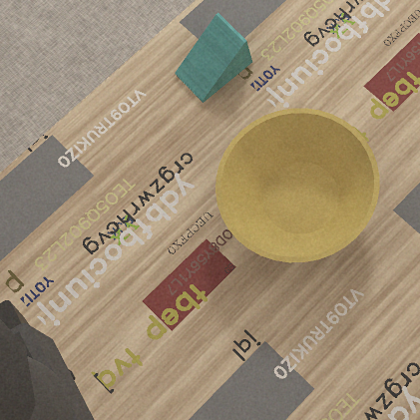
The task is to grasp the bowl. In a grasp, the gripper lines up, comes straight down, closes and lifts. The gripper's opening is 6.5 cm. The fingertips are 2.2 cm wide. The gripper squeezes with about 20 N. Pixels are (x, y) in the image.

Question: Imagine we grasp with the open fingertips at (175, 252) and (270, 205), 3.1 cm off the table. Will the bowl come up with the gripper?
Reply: No
